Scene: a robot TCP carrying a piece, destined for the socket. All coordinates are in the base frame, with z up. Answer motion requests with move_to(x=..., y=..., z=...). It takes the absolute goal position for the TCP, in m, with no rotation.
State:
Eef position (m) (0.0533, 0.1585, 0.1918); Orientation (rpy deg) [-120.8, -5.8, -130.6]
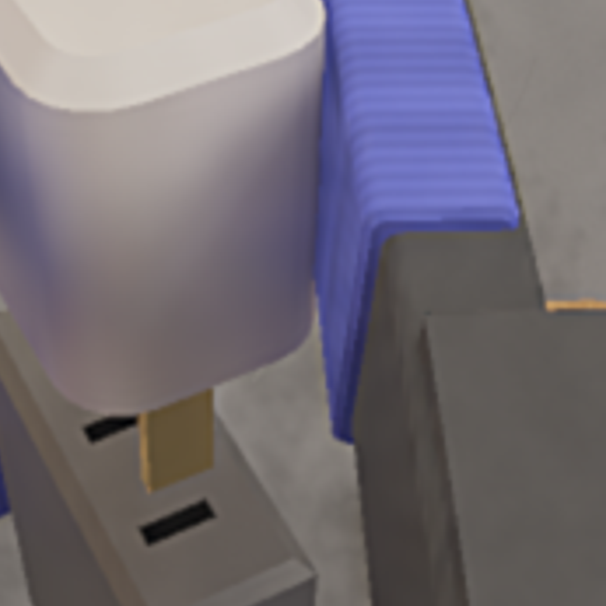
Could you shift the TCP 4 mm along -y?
move_to(x=0.0533, y=0.1545, z=0.1918)
